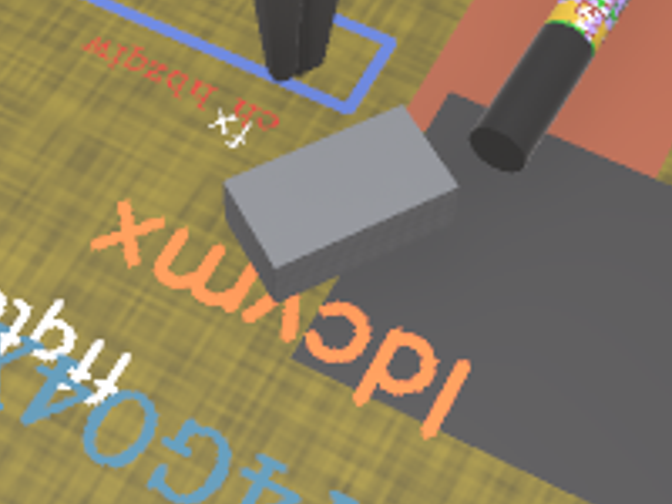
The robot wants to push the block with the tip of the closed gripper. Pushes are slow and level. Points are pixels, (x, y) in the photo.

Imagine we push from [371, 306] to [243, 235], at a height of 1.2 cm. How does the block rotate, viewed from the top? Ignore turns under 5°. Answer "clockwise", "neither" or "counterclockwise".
clockwise
